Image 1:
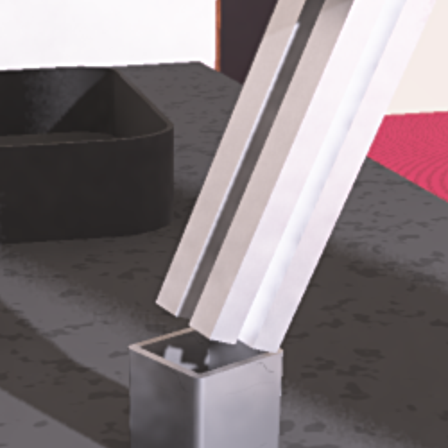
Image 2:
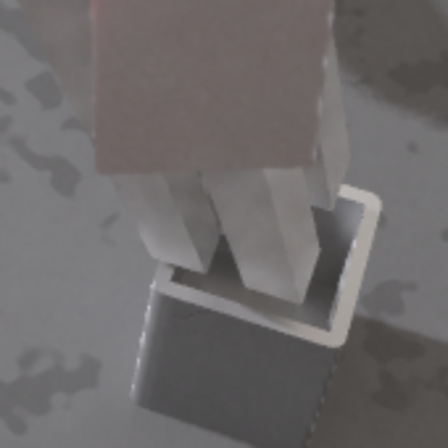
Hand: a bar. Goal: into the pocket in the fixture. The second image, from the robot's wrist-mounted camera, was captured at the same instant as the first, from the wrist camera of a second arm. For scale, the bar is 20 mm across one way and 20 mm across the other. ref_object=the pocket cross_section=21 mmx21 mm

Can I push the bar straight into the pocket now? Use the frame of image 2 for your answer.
No. Tilt the bar's top 9 degrees to the right and 22 degrees away from the viewer, pivoting on its tip. Roll it 4 degrees anticlockwise, as seen from its top. Move the bar 3 mm to the right. Then push it straight in.

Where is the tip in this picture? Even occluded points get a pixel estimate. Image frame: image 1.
[215, 327]

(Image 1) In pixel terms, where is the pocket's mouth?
[204, 348]

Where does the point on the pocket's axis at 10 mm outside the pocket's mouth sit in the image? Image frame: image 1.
[205, 305]

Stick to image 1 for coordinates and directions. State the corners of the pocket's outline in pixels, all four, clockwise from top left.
[138, 346], [209, 325], [273, 350], [199, 374]

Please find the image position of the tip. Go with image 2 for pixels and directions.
[251, 207]

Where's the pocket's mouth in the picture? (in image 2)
[270, 241]

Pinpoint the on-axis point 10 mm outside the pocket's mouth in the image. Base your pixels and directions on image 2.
[282, 196]

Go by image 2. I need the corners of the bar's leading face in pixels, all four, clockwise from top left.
[203, 115], [350, 158], [301, 305], [151, 257]

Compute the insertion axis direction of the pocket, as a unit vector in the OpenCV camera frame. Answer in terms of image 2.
[-0.11, 0.67, 0.74]

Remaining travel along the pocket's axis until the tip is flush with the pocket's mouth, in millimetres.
6 mm

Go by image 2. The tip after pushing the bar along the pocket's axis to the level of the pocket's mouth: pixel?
[244, 233]

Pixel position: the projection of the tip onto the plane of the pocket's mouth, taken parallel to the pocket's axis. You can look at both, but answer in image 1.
[215, 352]
